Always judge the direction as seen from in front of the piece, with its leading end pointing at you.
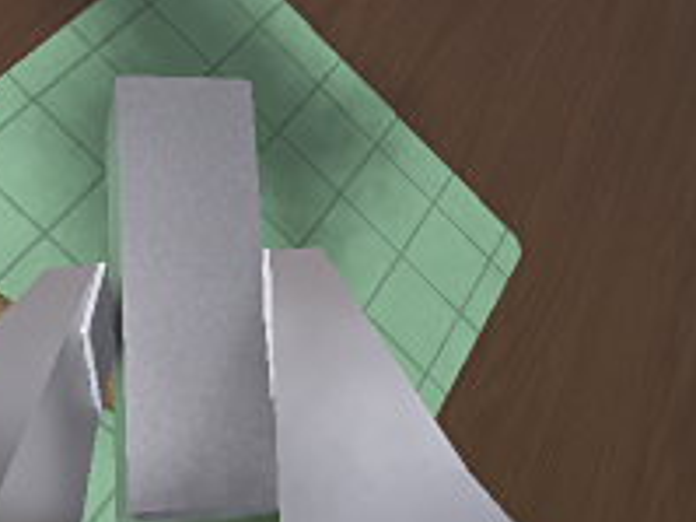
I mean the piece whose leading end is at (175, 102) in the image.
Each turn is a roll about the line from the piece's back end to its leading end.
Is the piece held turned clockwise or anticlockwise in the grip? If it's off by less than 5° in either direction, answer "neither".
Anticlockwise
